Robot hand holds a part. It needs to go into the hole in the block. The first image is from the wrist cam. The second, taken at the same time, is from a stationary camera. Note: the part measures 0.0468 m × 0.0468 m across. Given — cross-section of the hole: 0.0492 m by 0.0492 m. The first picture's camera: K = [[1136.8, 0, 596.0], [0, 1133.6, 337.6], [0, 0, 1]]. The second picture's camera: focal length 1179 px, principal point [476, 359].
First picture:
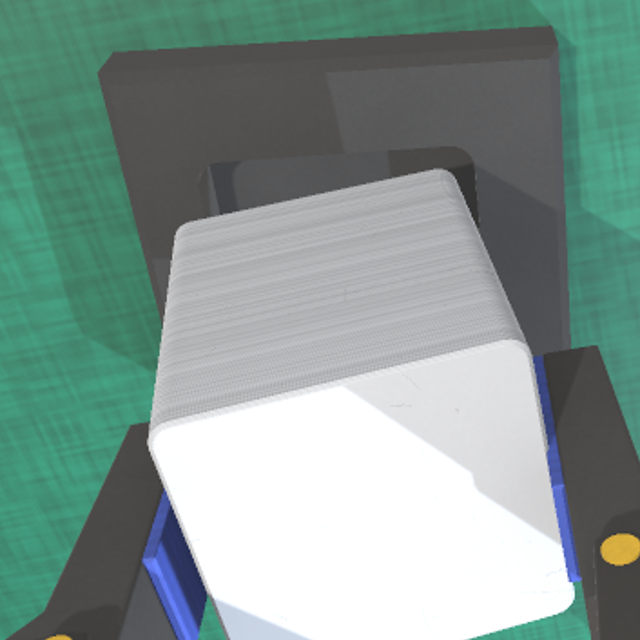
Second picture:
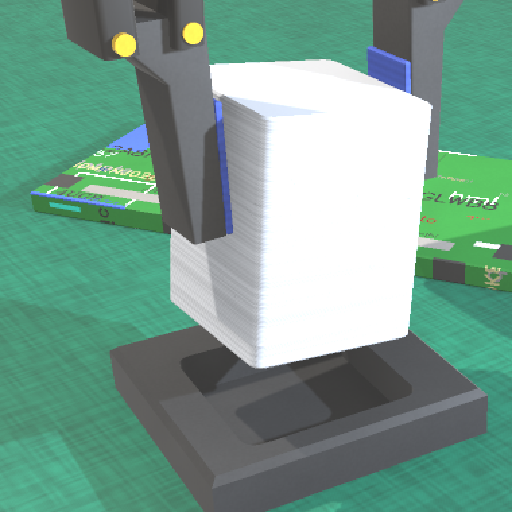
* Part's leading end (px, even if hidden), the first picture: [347, 315]
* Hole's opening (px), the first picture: [353, 275]
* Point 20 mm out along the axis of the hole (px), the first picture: [347, 328]
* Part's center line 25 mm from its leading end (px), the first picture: [359, 387]
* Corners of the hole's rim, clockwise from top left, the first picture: [193, 164], [472, 144], [492, 373], [244, 395]
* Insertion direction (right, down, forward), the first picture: [-0.13, -0.51, 0.85]
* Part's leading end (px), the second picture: [288, 317]
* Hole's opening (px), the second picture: [294, 376]
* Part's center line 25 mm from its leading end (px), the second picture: [293, 228]
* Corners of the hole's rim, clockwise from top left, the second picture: [174, 360], [334, 315], [419, 392], [247, 448]
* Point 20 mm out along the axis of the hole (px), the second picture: [290, 311]
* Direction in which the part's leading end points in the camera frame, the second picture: [-0.12, 0.89, 0.44]
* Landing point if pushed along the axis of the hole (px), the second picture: [292, 373]
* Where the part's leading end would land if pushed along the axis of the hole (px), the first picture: [352, 269]
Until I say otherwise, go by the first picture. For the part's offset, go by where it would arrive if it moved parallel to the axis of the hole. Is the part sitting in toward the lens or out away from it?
in
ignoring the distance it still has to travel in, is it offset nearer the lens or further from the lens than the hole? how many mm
nearer the lens, 1 mm
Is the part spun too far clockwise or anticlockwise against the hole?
anticlockwise
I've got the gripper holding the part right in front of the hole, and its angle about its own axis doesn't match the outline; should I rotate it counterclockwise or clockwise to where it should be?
Rotate it 5.6° clockwise.
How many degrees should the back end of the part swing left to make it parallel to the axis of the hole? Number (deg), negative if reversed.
+7.1
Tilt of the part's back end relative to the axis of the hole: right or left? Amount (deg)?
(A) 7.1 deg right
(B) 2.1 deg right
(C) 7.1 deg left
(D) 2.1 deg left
A
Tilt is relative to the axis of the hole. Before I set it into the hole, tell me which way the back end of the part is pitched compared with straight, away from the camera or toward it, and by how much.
Toward the camera by 2.9°
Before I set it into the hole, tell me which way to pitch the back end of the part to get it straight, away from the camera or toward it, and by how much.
Away from the camera by 2.9°
